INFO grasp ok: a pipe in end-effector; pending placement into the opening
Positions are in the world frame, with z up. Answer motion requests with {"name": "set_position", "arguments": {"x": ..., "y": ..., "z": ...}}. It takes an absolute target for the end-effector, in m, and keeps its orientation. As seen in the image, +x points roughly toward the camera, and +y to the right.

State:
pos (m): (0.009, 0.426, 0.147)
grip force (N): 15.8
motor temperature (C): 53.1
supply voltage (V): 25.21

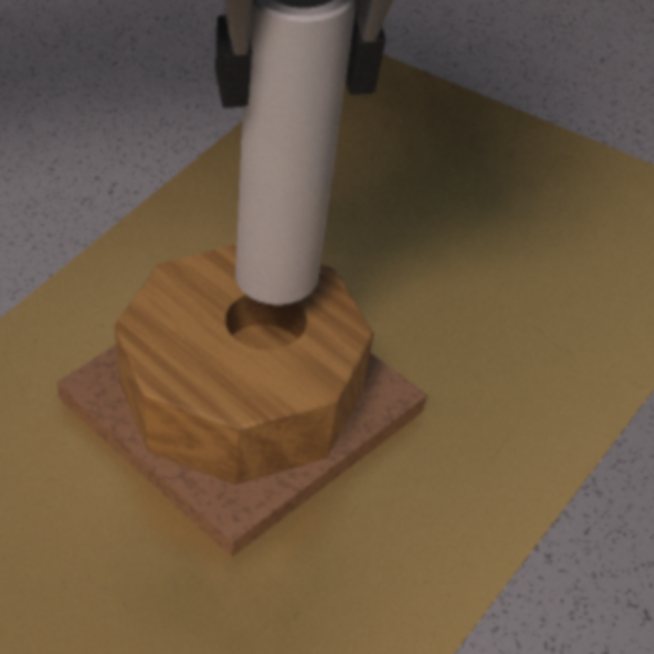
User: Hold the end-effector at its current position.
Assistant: {"name": "set_position", "arguments": {"x": 0.009, "y": 0.426, "z": 0.147}}
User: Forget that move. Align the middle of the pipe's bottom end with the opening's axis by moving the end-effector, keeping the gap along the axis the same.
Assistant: {"name": "set_position", "arguments": {"x": 0.019, "y": 0.424, "z": 0.147}}
